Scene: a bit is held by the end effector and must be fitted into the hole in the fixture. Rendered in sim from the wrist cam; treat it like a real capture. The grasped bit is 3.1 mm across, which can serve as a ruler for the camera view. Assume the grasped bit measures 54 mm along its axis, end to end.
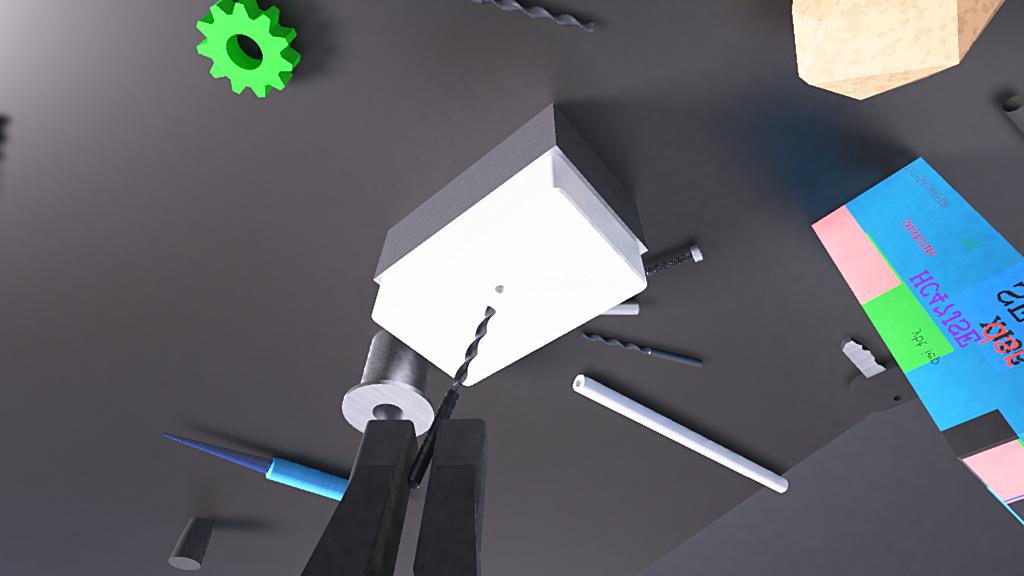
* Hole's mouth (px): (500, 289)
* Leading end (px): (491, 308)
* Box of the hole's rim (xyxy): [494, 284, 506, 293]
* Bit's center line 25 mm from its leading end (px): (460, 377)
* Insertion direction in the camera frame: [0.02, -0.66, 0.75]
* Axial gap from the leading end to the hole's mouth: 7.7 mm
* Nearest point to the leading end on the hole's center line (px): (499, 308)
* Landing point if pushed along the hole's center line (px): (493, 290)
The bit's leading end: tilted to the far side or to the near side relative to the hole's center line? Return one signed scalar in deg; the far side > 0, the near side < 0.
-1
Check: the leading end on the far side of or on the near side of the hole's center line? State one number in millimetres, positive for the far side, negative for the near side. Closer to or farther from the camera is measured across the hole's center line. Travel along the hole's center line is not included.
0.5
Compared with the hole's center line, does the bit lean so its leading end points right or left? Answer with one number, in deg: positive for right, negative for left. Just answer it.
15
